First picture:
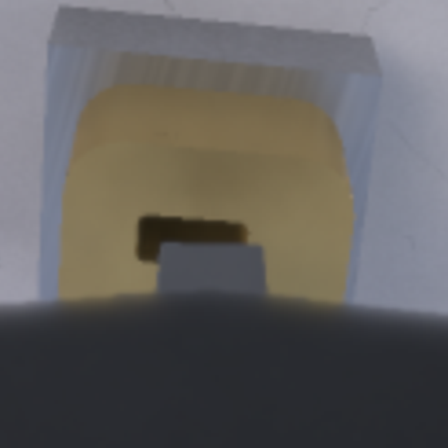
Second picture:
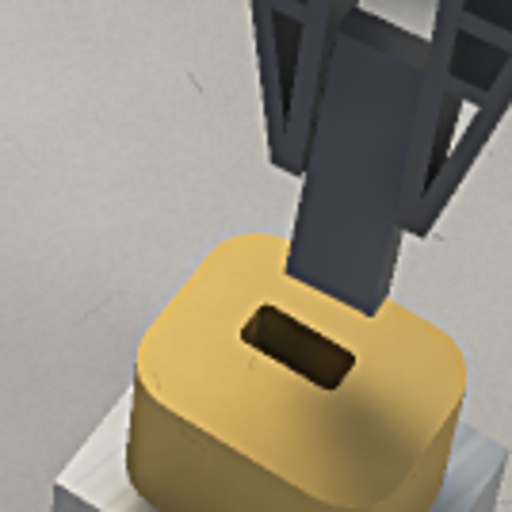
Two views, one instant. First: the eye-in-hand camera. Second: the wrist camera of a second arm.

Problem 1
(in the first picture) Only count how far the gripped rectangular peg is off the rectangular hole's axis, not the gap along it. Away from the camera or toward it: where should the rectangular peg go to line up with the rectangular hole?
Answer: Away from it
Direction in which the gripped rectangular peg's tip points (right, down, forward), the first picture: [-0.09, -0.35, 0.93]
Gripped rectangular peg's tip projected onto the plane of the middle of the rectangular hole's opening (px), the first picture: (212, 223)
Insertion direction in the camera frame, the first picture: [-0.09, -0.45, 0.89]
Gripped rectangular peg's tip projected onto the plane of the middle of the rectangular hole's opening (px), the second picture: (325, 340)
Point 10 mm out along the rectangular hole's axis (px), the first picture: (190, 281)
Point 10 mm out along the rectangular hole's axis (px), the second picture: (307, 292)
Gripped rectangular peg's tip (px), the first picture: (212, 263)
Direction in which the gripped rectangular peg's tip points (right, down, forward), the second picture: [-0.15, 0.79, 0.59]
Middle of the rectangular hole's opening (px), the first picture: (192, 242)
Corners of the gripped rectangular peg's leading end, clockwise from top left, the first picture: (160, 242), (264, 245), (263, 283), (159, 281)
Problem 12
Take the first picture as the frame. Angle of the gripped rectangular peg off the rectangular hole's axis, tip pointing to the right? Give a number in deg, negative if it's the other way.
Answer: 0
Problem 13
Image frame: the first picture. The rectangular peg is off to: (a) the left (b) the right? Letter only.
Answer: b
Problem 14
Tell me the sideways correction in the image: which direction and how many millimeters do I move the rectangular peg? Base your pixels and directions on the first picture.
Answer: Left, 2.1 mm
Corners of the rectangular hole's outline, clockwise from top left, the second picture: (264, 300), (360, 357), (332, 394), (235, 337)
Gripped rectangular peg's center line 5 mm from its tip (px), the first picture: (211, 278)
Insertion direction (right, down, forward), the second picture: [-0.11, 0.73, 0.67]
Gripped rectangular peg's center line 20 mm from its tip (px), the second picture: (366, 151)
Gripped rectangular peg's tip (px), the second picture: (336, 282)
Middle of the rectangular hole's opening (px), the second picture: (297, 347)
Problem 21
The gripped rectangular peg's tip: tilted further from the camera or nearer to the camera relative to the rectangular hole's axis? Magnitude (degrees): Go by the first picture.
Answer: Further, 6°
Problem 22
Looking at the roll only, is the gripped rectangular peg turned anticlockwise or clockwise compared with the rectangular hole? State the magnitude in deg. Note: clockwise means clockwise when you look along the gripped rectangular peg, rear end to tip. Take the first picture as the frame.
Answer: Anticlockwise, 4°
